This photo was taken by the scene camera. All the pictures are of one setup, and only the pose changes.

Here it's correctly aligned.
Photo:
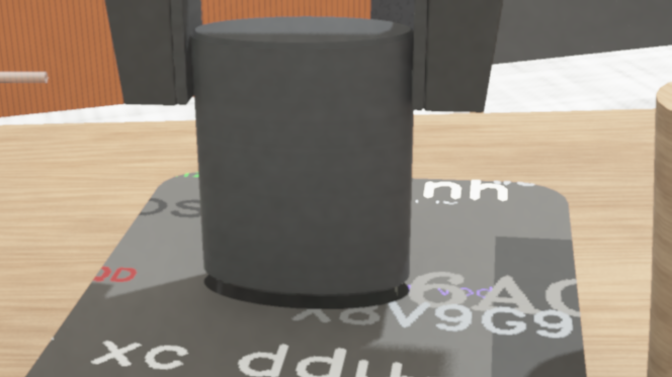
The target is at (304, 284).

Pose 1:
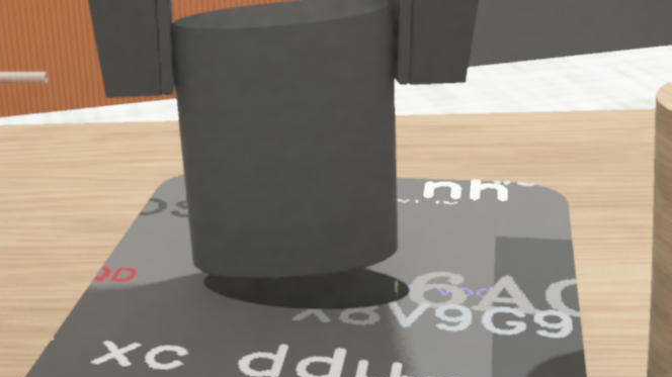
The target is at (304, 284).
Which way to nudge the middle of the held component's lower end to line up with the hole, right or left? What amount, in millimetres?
1.7 mm right
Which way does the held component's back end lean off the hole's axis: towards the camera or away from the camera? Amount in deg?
0°
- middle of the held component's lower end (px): (295, 258)

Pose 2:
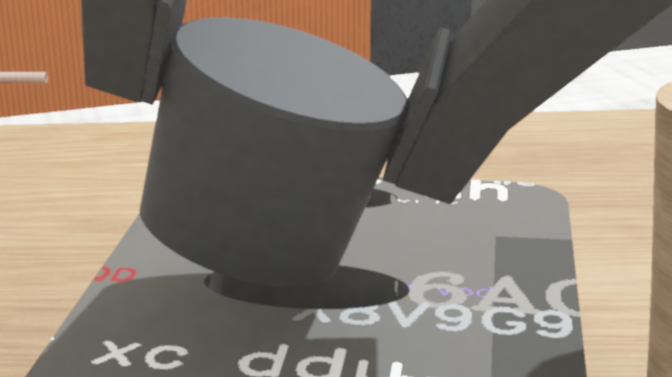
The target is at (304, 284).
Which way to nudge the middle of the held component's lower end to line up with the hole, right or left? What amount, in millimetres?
11.9 mm right
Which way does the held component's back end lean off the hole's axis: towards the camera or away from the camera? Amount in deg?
31° towards
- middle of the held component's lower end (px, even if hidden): (237, 238)

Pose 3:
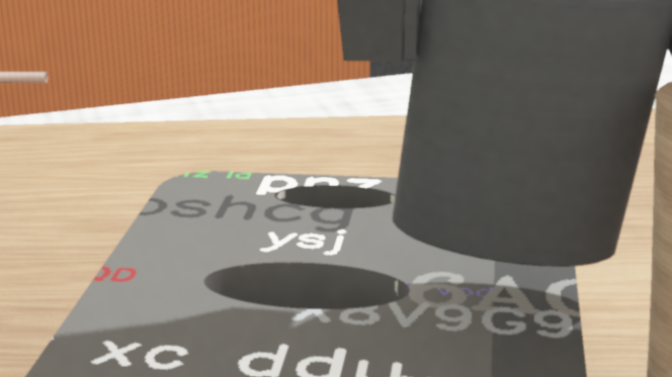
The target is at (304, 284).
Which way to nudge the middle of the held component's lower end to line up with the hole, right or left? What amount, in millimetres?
33.8 mm left
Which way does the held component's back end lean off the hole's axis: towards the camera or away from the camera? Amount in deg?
5° towards
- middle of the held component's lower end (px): (501, 237)

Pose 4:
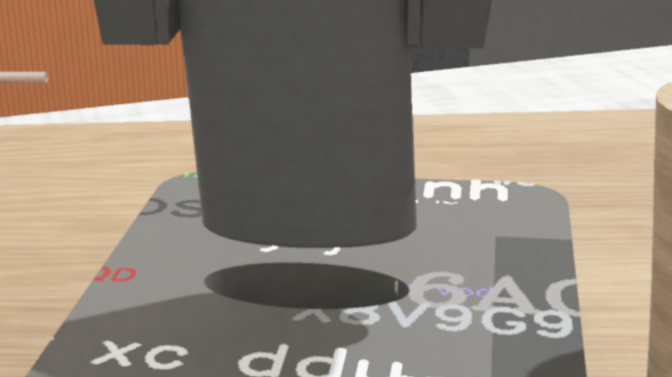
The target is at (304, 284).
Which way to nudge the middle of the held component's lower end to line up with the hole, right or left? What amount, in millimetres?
0.5 mm left
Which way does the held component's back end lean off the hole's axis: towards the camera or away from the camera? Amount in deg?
2° away
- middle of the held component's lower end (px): (306, 228)

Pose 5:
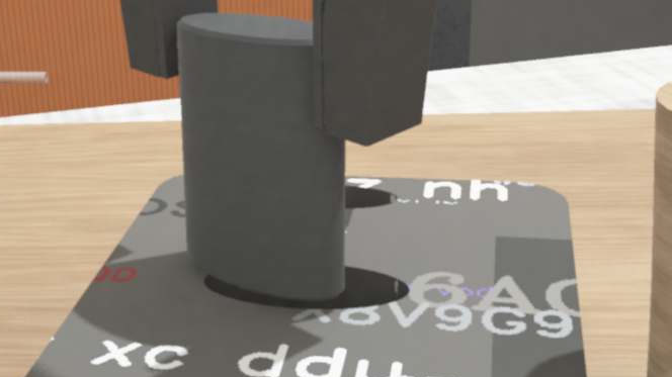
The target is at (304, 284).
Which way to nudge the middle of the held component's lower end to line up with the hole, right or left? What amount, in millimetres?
7.7 mm right
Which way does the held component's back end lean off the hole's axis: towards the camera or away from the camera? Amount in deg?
4° away
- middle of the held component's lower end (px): (262, 271)

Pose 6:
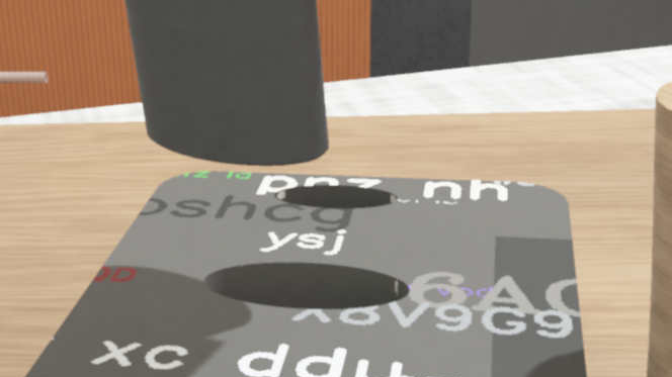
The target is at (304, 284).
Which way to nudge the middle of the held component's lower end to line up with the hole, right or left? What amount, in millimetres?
11.8 mm right
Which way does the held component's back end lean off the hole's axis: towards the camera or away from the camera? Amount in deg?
3° towards
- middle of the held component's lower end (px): (234, 142)

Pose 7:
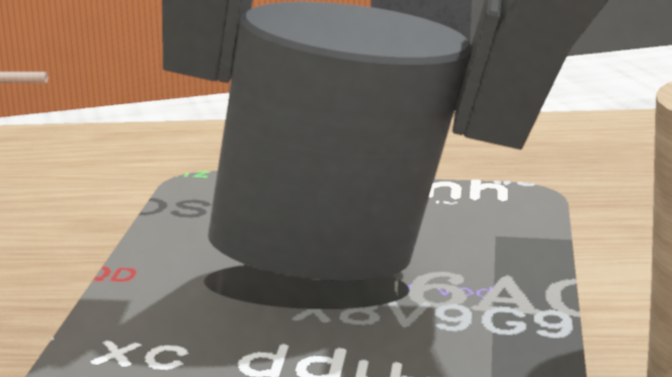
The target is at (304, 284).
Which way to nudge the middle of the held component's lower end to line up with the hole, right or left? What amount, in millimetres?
0.8 mm left
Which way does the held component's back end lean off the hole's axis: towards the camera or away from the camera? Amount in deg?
13° towards
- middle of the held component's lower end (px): (308, 250)
